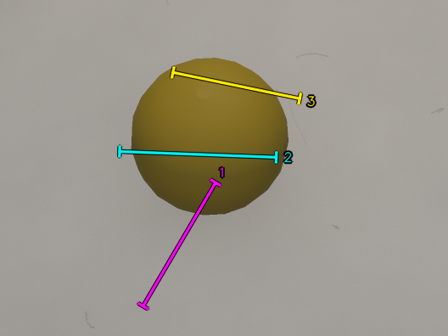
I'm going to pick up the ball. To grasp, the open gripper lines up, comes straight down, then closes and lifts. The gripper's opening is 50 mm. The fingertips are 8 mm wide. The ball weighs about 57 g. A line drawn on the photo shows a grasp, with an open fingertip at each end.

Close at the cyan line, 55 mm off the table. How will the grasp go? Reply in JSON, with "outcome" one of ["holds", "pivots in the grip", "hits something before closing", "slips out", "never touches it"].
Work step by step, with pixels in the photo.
Open fingertips: (119, 151) and (276, 157)
Way in: clear.
Between the pads: nothing. They close 6 mm short of it.
Answer: {"outcome": "never touches it"}
